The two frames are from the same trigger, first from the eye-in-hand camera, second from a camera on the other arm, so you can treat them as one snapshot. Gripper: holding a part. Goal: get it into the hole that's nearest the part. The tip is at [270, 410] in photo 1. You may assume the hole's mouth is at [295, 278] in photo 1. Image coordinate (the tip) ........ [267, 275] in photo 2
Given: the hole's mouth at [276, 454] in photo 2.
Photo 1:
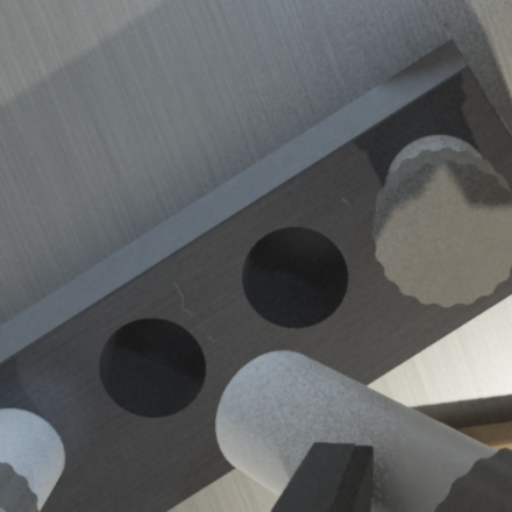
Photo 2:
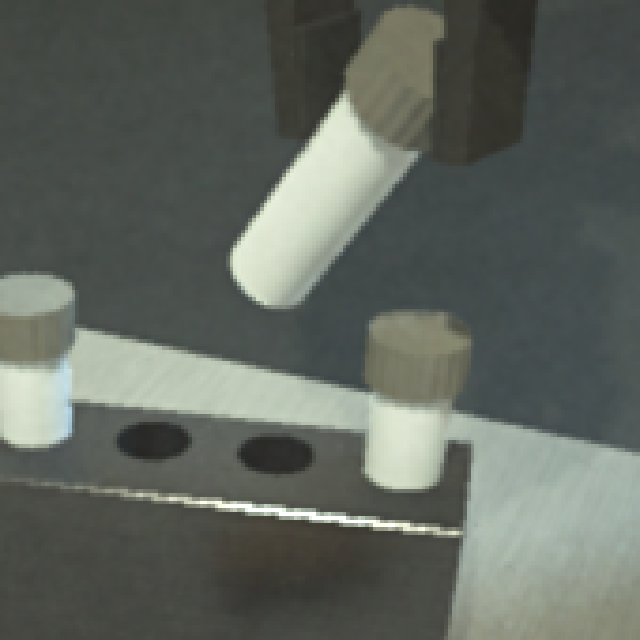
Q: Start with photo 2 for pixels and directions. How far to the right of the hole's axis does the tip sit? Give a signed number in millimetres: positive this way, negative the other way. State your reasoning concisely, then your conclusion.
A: Tip at [267, 275], hole at [276, 454]
Gap along the axis ≈ 49.0 mm
Pushed straight in, it lands at [257, 463]
Its miss has a component of 17.8 px to the left
Scale that way ≈ 4.07 px/mm
Offset = 17.8 / 4.07 = 4.4 mm
So: -4.4
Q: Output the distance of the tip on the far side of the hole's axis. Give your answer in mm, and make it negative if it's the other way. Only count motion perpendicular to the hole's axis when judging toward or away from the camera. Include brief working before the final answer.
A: Photo 2: tip at [267, 275], hole at [276, 454]
Photo 1: tip at [270, 410], hole at [295, 278]
Let g be the gap along the axis, d the offset away from photo 2's camera, and s the offset to the right in photo 2
s ≈ -4.4 mm
In photo 2 it looks 39.3 mm out along the axis: 0.85 g + 0.52 d = 39.3
In photo 1 it looks 1.3 mm across the axis (right is positive): -0.82 d + 0.57 s = 1.3
Solving: g = 49.1 mm, d = -4.6 mm
So: -4.6
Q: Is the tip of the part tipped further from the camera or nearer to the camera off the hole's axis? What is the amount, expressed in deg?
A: further, 23°
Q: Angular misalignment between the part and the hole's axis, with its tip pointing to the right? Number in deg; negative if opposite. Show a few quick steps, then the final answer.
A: Tip at [267, 275]
50 mm back along its center line: [388, 115]
If it were straight, that would be at [278, 37]
The difference has a component of 112.1 px to the right
At about 5.15 px/mm, that's 112.1 / 5.15 = 21.8 mm
Its rear end leans asin(21.8 / 50) = 26° that way, so its tip points to the left
So: -26
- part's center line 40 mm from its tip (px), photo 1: [432, 504]
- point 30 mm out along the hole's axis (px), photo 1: [282, 328]
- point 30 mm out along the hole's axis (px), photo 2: [282, 343]
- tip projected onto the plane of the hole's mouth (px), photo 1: [294, 311]
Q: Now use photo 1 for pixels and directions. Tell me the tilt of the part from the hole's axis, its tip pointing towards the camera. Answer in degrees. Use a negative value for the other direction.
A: -10
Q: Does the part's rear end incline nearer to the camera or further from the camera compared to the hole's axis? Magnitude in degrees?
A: nearer, 10°
